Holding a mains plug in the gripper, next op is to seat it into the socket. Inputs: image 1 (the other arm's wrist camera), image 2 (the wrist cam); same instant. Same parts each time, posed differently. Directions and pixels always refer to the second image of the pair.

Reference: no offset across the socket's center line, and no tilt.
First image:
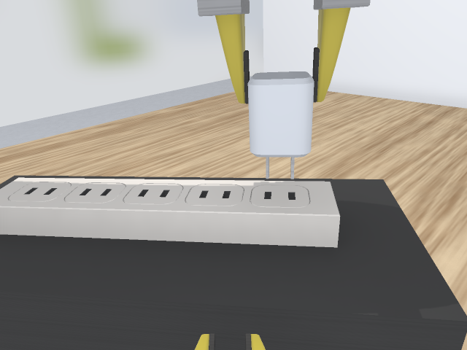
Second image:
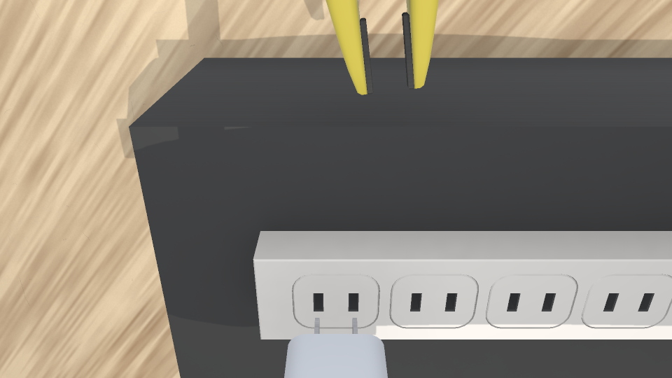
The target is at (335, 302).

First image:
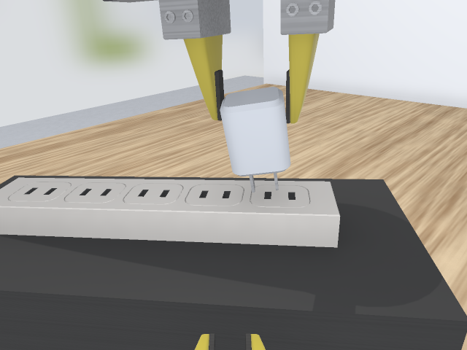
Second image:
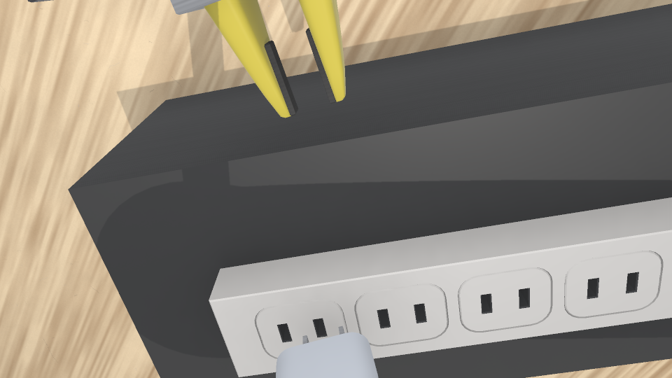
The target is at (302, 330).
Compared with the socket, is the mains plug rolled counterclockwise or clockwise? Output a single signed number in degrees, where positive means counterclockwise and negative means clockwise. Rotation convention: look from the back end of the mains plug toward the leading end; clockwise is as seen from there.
3
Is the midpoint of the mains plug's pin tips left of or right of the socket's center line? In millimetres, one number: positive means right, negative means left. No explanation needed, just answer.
8

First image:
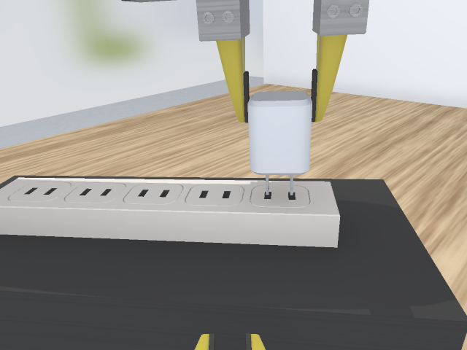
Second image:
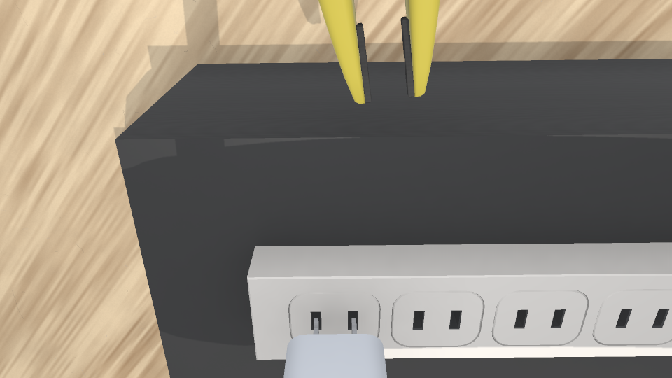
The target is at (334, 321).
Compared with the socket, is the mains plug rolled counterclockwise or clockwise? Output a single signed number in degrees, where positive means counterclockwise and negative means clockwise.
0
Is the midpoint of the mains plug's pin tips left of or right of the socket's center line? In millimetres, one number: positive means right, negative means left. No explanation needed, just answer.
0

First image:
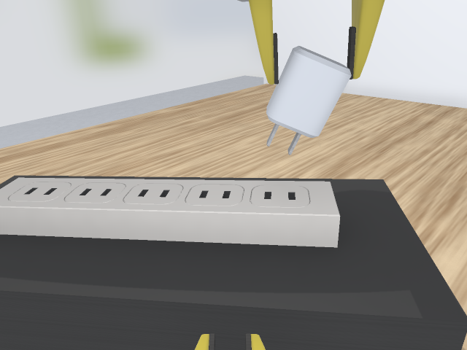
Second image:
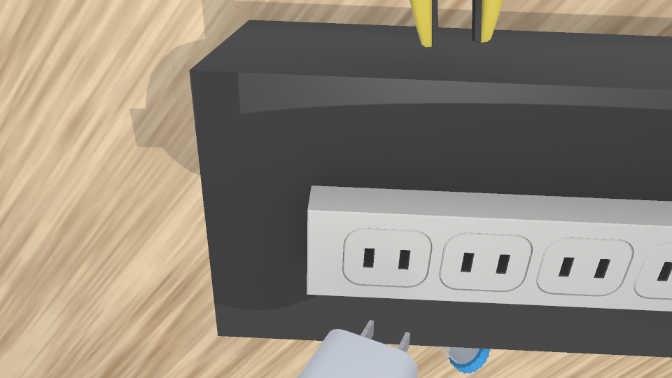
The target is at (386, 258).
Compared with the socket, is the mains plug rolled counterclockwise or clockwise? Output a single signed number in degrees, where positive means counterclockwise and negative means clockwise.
2
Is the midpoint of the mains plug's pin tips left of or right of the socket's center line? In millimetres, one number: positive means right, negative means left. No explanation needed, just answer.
-1

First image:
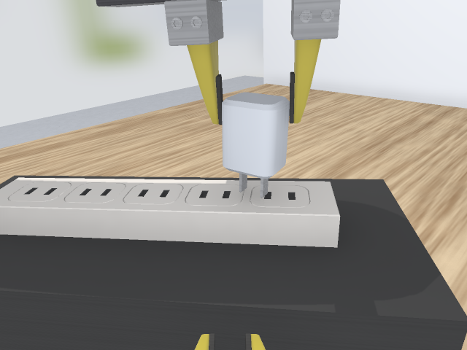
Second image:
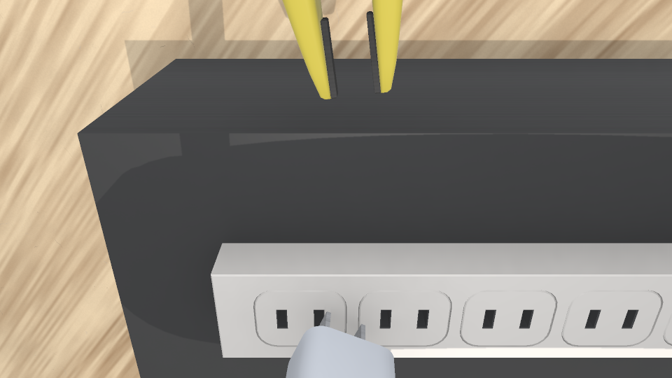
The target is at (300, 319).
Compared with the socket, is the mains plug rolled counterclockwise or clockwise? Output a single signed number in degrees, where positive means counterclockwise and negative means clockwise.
-23
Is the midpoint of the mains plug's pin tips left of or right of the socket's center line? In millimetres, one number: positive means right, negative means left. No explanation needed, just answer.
14
